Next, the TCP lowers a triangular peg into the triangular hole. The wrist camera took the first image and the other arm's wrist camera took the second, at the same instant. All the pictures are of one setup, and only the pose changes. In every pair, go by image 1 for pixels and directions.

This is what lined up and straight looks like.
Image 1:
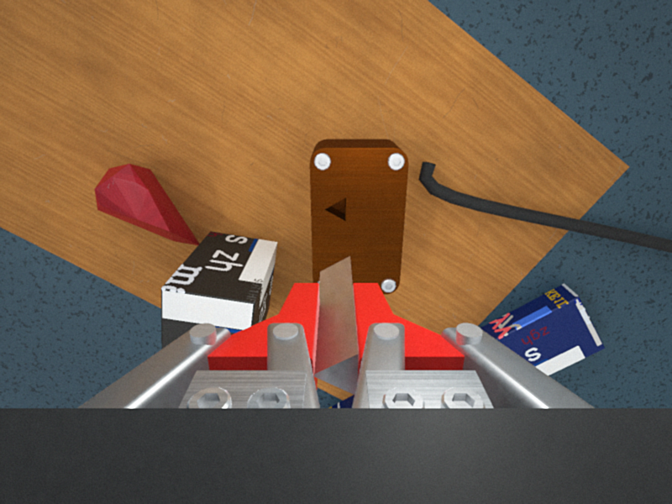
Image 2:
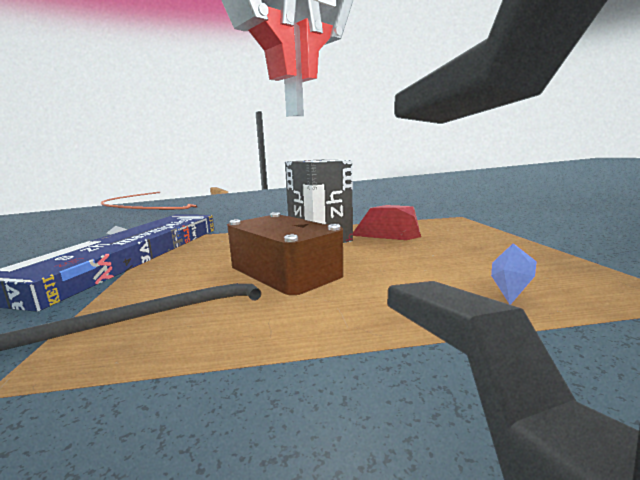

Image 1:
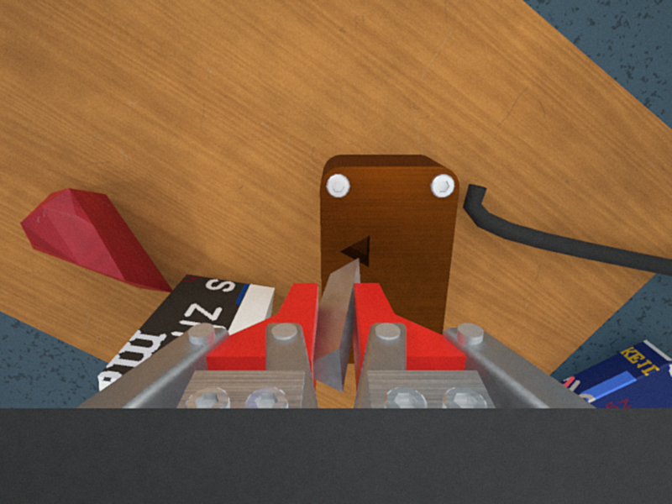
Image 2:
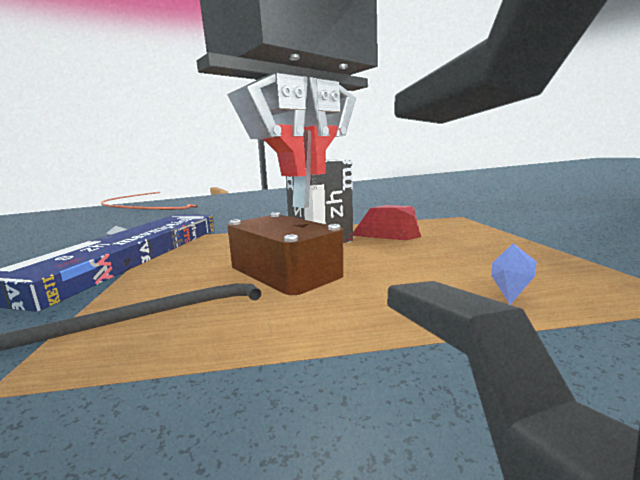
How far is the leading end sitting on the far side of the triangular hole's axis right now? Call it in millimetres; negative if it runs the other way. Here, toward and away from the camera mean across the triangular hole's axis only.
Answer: +2.6
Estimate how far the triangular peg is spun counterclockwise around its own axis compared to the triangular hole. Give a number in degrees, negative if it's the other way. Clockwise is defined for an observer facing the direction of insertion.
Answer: +4
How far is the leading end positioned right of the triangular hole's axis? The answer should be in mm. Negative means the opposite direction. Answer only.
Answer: -3.7
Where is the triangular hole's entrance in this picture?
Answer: (359, 251)
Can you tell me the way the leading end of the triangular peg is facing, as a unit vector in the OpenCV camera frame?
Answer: [0.14, -0.36, 0.92]
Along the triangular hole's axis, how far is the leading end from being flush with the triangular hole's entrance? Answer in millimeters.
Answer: 10.3 mm

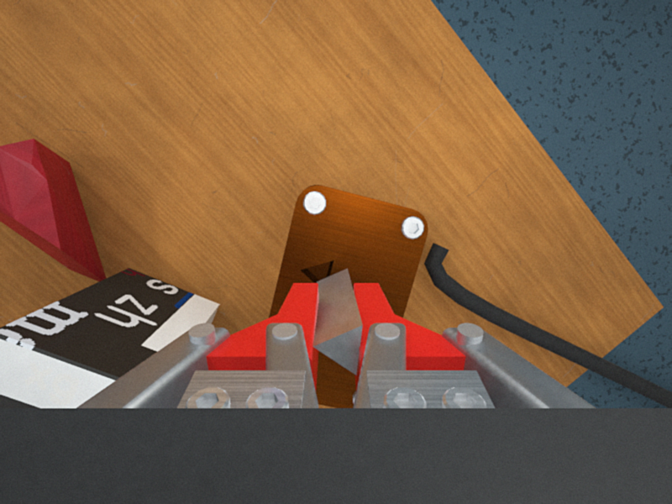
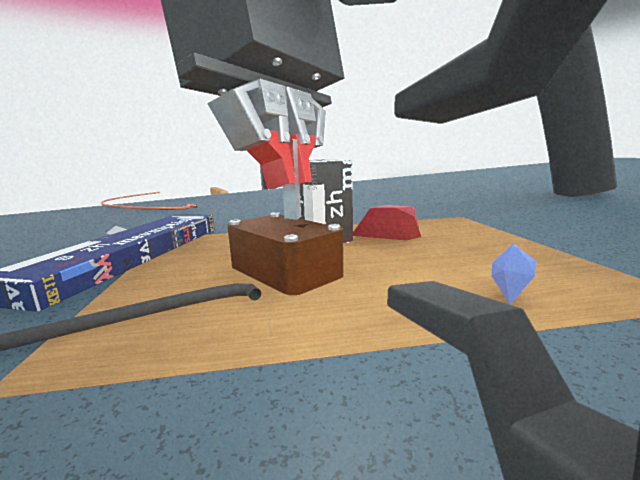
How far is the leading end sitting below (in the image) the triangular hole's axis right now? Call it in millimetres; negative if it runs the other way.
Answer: +1.6
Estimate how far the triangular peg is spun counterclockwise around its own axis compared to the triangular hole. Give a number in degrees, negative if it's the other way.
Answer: +8
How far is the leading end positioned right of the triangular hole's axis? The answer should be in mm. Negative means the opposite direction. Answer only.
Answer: +4.7
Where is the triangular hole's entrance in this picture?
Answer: (319, 274)
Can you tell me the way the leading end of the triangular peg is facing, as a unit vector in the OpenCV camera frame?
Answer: [-0.03, -0.19, 0.98]
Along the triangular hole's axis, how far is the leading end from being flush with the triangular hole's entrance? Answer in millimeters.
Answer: 5.4 mm

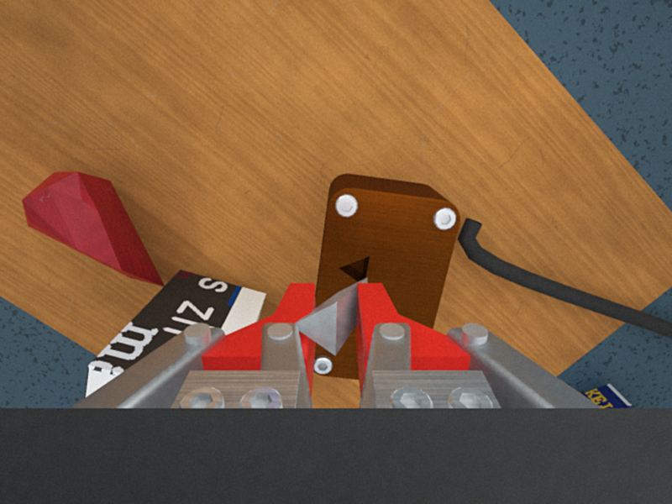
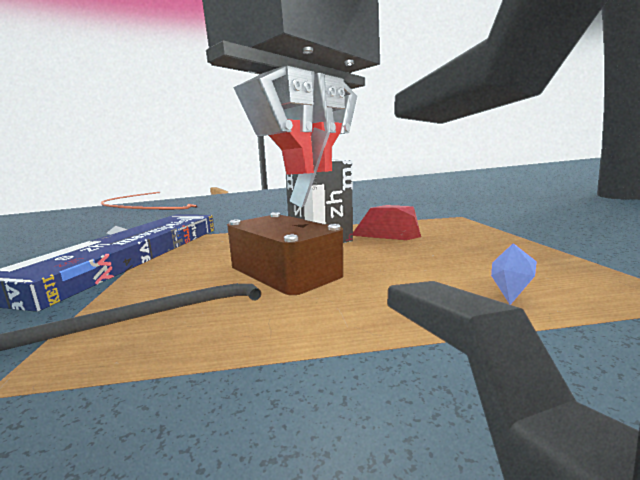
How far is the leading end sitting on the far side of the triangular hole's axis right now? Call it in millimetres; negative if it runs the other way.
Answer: +2.0
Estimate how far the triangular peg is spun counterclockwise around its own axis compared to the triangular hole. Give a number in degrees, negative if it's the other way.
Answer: +8
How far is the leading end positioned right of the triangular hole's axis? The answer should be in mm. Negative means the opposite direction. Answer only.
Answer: -1.1
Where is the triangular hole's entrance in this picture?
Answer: (357, 270)
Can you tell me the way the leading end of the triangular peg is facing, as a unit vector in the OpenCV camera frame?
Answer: [0.21, -0.04, 0.98]
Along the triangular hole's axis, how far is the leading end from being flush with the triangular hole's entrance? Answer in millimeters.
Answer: 12.5 mm
